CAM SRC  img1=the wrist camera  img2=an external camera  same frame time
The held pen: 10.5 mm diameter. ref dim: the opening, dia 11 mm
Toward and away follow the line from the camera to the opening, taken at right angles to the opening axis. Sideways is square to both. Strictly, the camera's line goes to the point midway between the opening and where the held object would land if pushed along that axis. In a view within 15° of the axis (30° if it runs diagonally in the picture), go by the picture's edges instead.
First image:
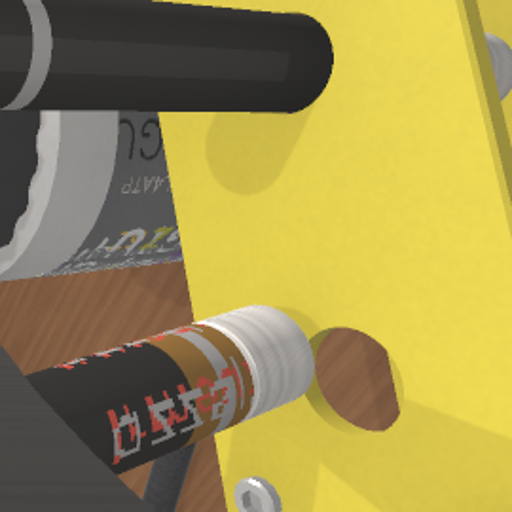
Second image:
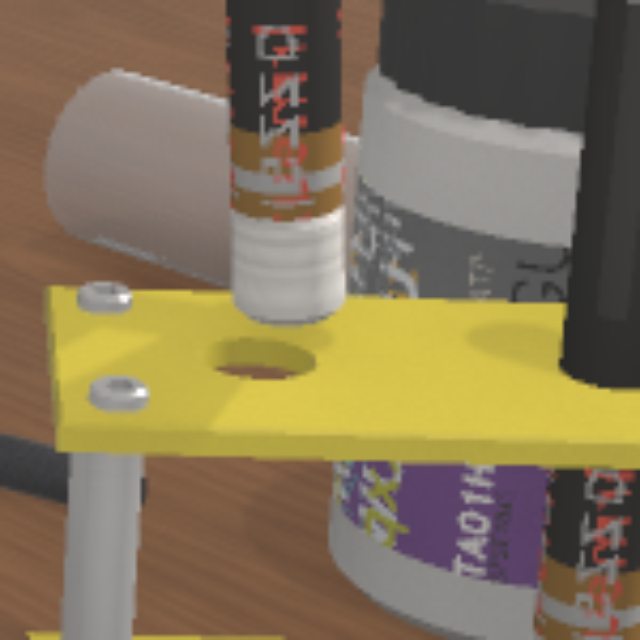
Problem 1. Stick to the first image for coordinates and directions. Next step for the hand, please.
Swing the held pen's rear end 6° up in the image, pivoting on its leading end. Shift the held pen 0.4 cm down in the image and 0.5 cm towards the camera. Then guide it straight in.
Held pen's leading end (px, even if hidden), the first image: (272, 351)
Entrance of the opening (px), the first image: (348, 381)
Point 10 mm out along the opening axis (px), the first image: (284, 396)
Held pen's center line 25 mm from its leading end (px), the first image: (105, 412)
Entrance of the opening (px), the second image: (257, 358)
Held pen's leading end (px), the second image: (289, 309)
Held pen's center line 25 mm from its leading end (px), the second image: (283, 56)
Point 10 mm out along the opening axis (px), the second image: (265, 256)
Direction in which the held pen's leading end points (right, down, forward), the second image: [0.04, 0.95, 0.30]
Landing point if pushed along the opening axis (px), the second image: (287, 337)
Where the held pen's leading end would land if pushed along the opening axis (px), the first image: (289, 348)
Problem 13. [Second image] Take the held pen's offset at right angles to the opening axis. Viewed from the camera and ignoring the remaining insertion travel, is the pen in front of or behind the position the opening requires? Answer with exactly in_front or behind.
behind
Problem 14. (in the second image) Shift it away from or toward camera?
Toward
